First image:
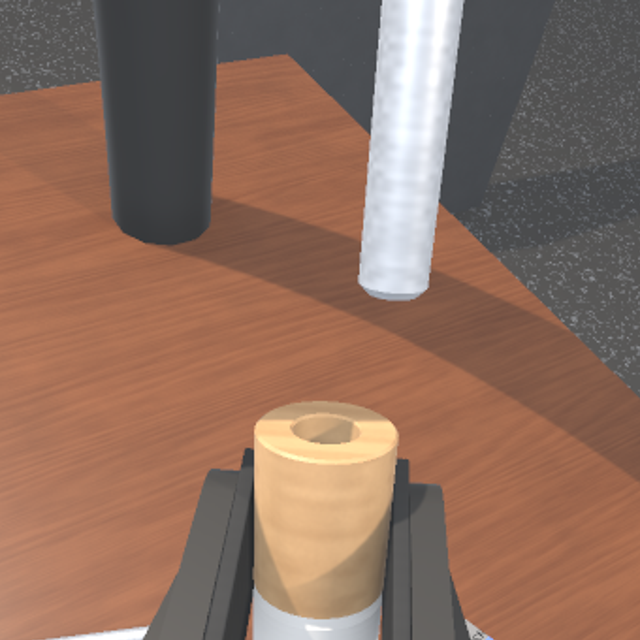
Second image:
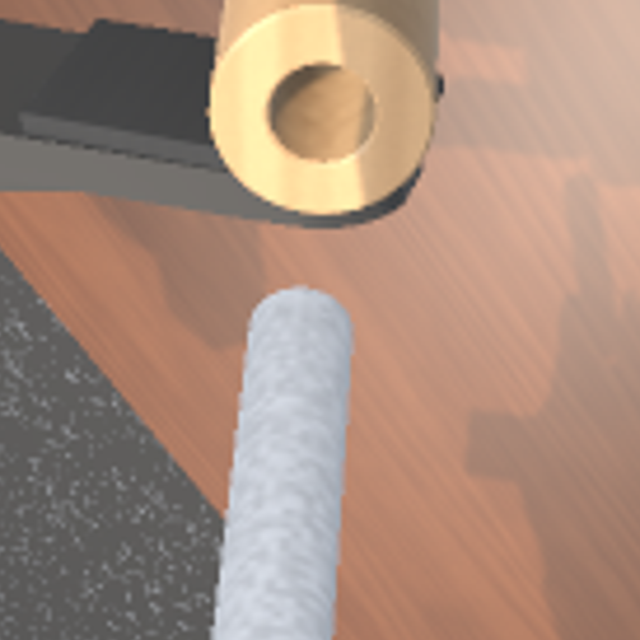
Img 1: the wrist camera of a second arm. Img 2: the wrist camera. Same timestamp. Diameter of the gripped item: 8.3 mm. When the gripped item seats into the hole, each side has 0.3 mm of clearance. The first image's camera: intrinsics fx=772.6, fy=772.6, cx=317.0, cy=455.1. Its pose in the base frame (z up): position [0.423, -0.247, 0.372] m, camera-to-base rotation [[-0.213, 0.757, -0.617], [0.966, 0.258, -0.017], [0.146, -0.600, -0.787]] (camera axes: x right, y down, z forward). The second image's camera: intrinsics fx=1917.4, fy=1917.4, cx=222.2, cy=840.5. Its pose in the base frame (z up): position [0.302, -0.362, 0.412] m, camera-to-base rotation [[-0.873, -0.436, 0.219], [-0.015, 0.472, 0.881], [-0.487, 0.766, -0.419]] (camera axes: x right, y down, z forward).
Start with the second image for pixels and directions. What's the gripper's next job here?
Shift the gripped item 7 mm toward the viewer. Then push it straight in.
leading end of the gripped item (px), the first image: (392, 293)
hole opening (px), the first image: (326, 428)
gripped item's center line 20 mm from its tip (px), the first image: (411, 113)
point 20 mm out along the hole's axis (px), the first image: (334, 278)
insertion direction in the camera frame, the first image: [-0.04, 0.89, 0.45]
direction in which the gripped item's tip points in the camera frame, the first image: [-0.06, 0.89, 0.46]
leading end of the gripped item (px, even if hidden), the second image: (301, 322)
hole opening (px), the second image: (322, 116)
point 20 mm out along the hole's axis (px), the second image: (309, 256)
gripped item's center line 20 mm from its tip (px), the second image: (286, 490)
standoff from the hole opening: 19 mm
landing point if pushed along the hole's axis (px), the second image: (313, 191)
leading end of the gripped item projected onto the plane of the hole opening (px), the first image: (379, 434)
